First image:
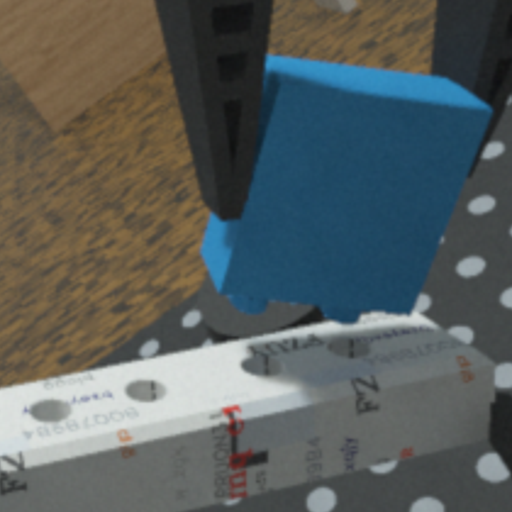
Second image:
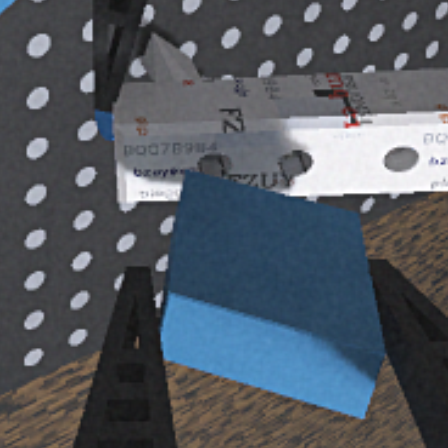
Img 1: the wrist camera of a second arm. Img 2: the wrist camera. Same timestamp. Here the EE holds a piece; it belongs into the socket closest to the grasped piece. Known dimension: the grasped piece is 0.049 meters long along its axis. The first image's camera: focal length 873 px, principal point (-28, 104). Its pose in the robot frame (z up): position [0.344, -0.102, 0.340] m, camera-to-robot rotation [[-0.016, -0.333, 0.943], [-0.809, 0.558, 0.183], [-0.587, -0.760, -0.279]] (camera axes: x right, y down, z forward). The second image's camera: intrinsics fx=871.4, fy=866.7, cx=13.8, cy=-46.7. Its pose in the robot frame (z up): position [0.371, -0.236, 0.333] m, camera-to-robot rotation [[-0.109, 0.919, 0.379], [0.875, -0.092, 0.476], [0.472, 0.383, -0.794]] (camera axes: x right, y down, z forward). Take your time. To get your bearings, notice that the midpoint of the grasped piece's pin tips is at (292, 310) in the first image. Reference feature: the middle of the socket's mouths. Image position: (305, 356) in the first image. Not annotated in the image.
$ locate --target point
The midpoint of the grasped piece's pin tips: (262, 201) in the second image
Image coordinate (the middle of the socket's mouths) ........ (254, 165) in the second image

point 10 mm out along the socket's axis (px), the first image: (304, 308)
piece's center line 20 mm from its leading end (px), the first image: (322, 222)
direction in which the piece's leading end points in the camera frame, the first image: [-0.13, 0.91, 0.38]
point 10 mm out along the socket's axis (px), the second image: (263, 196)
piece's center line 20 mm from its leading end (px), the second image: (263, 255)
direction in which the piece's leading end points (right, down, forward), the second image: [0.25, -0.29, 0.92]
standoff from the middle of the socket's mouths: 8.0 mm
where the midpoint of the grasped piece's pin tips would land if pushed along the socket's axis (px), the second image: (255, 176)
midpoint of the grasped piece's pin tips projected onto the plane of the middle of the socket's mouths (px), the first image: (293, 347)
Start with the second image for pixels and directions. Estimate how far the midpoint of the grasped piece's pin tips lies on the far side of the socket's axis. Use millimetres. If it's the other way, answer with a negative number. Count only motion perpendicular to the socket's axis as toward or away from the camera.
3.6
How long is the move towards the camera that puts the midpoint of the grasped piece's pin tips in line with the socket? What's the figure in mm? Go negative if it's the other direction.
3.6
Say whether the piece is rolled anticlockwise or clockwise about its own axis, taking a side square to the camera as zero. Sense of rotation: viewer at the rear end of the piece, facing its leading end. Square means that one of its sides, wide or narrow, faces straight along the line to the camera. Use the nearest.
clockwise
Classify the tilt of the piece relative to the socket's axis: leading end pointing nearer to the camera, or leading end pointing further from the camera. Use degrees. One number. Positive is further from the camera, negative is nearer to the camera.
15
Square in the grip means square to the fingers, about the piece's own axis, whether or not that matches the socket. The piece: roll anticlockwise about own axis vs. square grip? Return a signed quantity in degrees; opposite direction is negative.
-13
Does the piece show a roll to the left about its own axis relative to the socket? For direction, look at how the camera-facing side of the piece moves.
no
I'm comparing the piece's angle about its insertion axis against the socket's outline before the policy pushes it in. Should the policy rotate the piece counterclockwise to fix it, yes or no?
Yes.
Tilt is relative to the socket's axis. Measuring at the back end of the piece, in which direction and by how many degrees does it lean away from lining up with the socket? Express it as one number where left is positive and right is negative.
+8°
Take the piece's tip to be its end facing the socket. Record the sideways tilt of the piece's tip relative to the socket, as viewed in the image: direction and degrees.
Right, 8°
